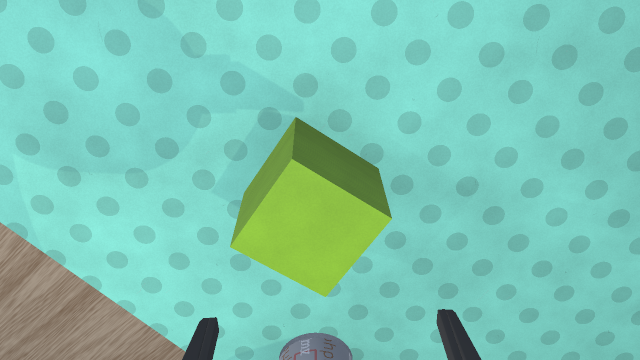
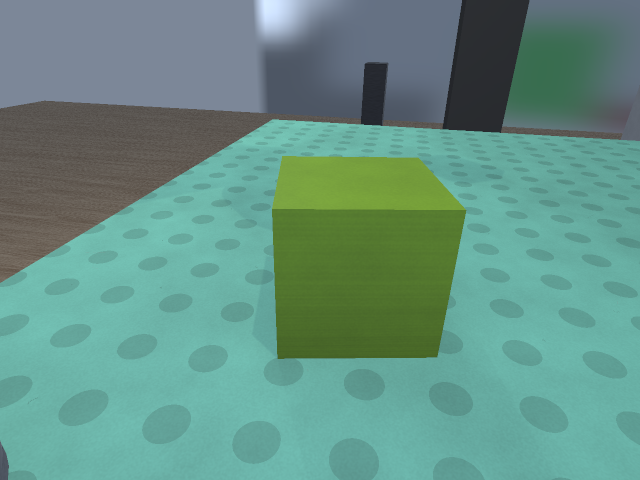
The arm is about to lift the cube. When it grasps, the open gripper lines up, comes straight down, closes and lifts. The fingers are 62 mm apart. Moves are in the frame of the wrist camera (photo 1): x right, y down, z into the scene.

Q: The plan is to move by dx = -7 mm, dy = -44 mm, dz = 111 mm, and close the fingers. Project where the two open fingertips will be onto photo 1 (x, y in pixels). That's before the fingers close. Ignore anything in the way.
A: [249, 173] and [372, 168]

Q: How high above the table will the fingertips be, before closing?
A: 37 mm

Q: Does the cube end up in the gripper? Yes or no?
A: No
